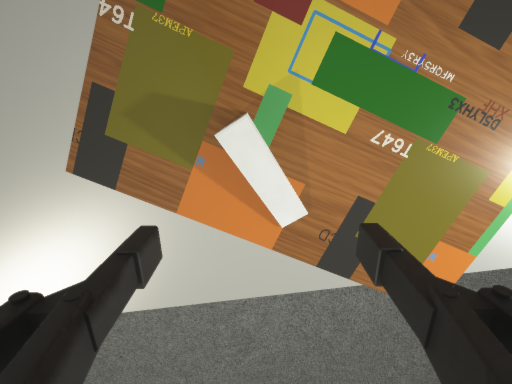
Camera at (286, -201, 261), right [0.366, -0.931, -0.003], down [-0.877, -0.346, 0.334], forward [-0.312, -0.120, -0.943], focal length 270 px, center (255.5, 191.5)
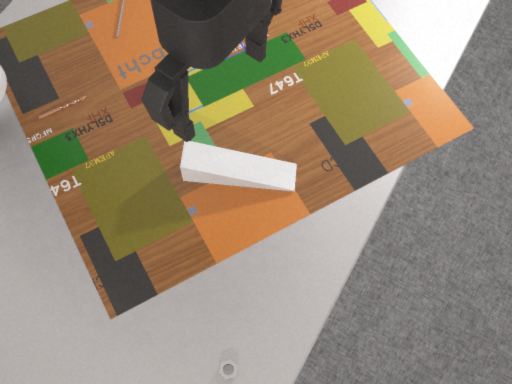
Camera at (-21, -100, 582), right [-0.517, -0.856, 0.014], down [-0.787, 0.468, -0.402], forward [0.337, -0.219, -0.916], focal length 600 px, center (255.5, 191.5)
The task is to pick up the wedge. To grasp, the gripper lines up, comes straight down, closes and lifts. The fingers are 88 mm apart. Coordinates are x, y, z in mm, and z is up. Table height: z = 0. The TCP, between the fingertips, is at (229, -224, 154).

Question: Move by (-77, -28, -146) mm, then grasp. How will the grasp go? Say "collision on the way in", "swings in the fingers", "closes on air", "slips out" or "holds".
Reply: closes on air

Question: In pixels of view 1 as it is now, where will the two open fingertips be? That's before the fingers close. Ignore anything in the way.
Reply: (213, 239) and (297, 238)

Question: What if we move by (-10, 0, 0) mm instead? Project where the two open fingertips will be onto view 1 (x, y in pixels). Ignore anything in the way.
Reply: (155, 259) and (346, 257)

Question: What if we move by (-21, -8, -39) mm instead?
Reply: (186, 241) and (329, 240)

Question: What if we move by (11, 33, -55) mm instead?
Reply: (142, 164) and (286, 162)

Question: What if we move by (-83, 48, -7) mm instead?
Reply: (40, 330) and (200, 329)
